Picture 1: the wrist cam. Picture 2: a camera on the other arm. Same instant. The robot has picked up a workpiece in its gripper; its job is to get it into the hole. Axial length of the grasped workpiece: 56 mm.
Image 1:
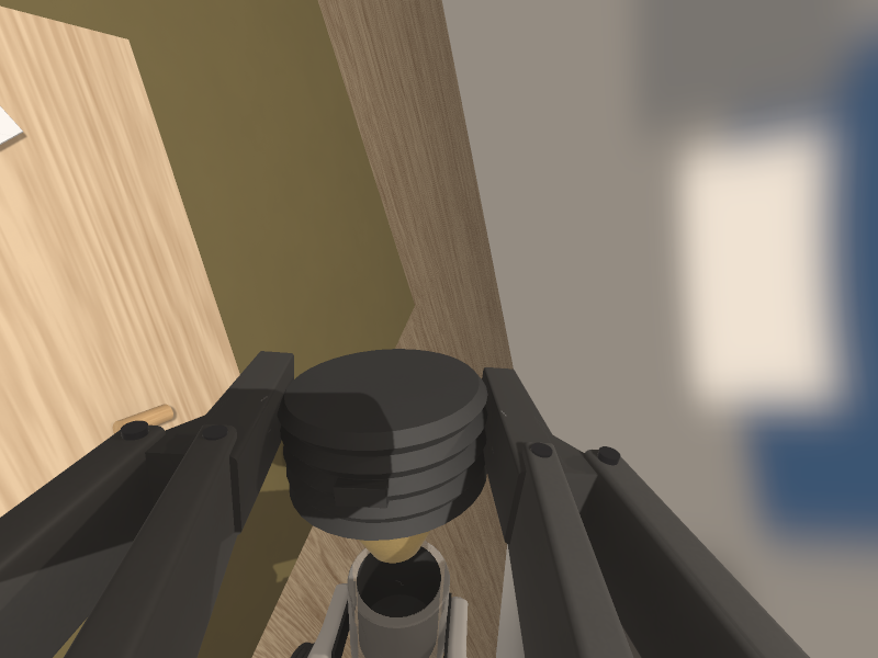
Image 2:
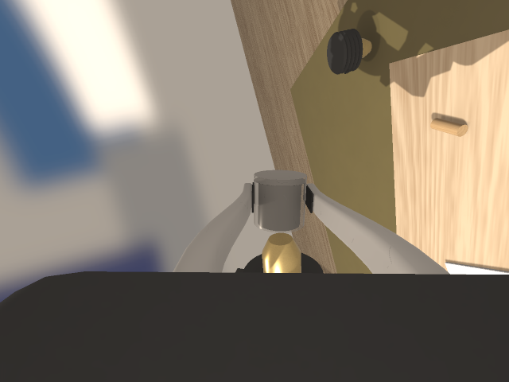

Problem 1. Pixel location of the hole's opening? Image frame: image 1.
(399, 576)
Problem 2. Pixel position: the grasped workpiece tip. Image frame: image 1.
(395, 542)
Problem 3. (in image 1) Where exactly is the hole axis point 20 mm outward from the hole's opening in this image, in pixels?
(399, 531)
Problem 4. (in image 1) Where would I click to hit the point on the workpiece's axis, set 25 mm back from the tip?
(390, 475)
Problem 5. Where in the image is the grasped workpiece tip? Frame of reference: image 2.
(280, 238)
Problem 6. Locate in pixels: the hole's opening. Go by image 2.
(278, 222)
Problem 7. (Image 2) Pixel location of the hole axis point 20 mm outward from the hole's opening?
(277, 250)
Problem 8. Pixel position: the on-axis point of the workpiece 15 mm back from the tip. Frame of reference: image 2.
(281, 257)
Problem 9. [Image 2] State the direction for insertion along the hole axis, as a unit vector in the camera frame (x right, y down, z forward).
[0.00, -0.97, -0.25]
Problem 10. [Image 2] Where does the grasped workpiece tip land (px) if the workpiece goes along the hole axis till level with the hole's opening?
(281, 221)
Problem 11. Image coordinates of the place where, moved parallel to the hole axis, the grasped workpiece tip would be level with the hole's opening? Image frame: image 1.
(395, 569)
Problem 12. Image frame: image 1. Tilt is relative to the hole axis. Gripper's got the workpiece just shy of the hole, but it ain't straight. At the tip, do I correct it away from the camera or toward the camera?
Away
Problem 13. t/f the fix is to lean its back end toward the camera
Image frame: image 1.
true
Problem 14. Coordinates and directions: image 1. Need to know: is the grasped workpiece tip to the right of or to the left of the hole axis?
left
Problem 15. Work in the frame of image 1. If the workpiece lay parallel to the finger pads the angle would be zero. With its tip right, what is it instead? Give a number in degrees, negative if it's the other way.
8
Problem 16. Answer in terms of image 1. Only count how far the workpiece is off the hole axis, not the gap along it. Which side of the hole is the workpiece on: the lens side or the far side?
the far side
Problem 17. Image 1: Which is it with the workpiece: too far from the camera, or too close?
Too far from the camera, 2 mm.
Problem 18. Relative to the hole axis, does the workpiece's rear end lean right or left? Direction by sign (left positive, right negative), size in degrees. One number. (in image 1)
4
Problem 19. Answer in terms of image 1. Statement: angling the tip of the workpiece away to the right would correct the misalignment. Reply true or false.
false
